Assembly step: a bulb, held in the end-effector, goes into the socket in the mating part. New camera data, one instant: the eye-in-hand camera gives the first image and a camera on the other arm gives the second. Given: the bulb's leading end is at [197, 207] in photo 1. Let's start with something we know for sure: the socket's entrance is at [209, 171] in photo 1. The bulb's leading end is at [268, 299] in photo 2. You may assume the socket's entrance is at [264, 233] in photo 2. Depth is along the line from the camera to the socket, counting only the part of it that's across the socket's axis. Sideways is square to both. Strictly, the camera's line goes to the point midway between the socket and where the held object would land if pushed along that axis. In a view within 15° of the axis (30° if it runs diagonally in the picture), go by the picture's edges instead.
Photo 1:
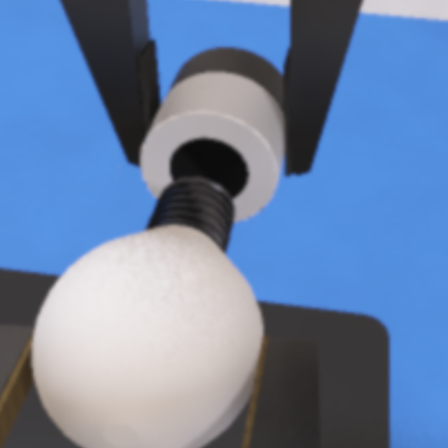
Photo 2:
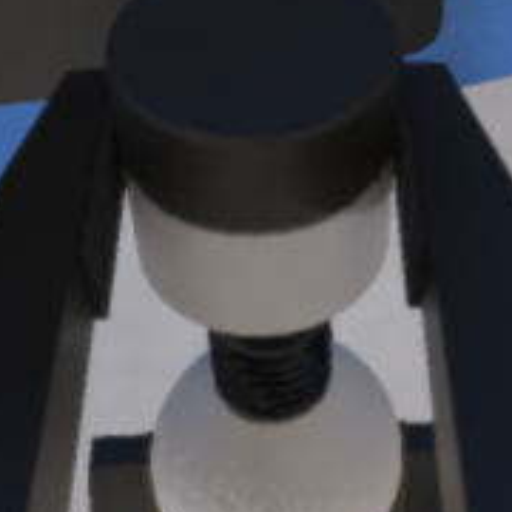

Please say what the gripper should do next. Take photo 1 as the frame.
It's lined up and straight, so push it straight in.
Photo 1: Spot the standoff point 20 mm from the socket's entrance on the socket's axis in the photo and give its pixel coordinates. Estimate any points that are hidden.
[186, 240]
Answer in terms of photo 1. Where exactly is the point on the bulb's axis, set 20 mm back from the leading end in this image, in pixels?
[171, 285]
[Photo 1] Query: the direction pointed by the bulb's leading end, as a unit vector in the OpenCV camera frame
[0.02, -0.53, 0.85]
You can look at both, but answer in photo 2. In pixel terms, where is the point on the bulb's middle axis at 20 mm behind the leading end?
[274, 400]
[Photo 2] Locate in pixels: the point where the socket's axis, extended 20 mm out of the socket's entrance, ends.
[271, 347]
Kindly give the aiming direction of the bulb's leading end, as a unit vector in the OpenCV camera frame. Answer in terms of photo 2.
[0.03, -0.73, -0.68]
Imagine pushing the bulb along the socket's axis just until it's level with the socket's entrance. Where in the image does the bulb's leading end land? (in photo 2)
[264, 233]
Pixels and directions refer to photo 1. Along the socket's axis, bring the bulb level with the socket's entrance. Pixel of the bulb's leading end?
[209, 171]
